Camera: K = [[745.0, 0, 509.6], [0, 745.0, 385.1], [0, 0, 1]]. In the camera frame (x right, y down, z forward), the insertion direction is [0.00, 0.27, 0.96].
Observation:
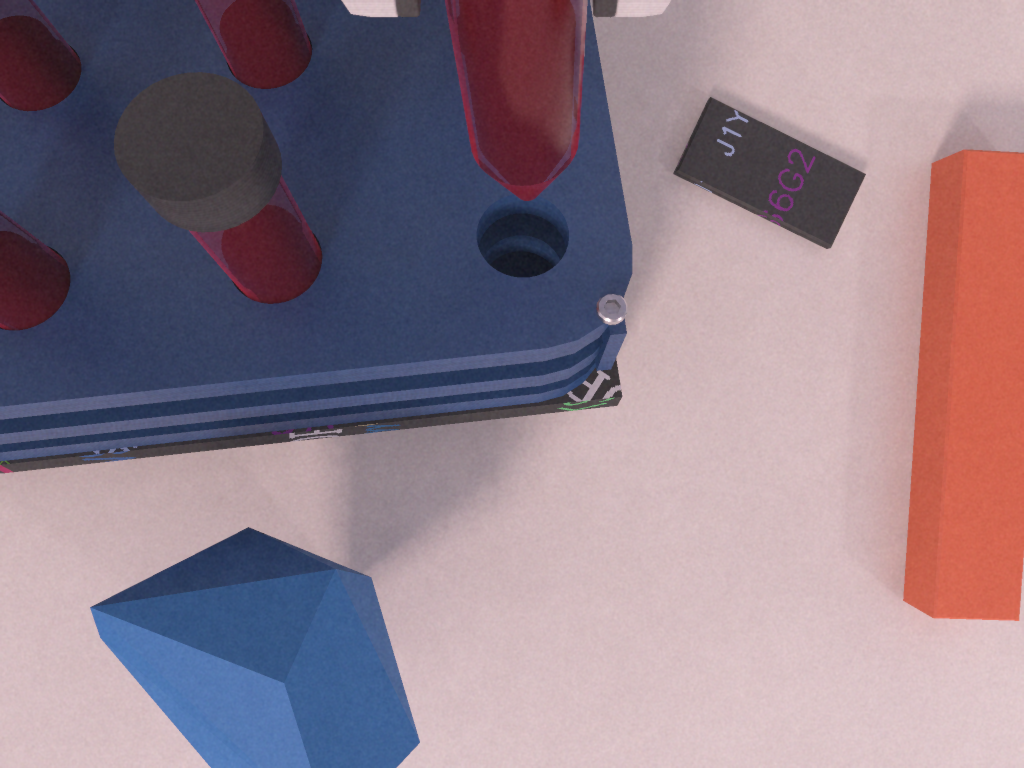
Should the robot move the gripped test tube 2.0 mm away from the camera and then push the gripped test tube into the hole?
No. That move goes the wrong way. Swing the gripped test tube's tail end 3 degrees right, pivoting on its tip. Shift the gripped test tube 2.0 mm towards the camera. Then guide it straight in.
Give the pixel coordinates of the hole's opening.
(522, 234)
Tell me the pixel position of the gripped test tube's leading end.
(527, 190)
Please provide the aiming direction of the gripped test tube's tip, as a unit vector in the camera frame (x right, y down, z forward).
[0.05, 0.28, 0.96]
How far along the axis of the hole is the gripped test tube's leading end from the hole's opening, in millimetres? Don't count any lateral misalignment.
11.5 mm
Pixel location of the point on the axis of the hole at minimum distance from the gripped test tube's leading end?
(524, 201)
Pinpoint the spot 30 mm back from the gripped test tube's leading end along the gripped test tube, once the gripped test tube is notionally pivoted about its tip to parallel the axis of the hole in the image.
(533, 60)
